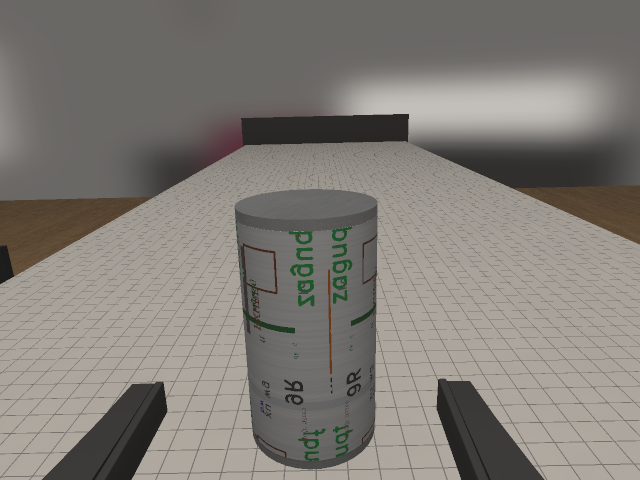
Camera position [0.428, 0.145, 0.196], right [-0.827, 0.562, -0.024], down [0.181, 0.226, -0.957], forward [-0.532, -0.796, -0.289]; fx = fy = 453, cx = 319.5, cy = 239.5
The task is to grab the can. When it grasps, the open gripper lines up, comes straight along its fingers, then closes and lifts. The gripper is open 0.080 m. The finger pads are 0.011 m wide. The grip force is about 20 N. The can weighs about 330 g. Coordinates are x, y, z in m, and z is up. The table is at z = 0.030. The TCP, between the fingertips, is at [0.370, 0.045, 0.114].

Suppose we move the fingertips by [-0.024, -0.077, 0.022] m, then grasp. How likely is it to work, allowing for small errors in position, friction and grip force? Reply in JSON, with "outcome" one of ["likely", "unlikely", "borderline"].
{"outcome": "unlikely"}

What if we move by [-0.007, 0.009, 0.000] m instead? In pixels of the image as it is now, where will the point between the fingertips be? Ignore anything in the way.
[337, 400]

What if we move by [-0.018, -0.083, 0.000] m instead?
[238, 291]

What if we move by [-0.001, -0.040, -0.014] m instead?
[247, 371]
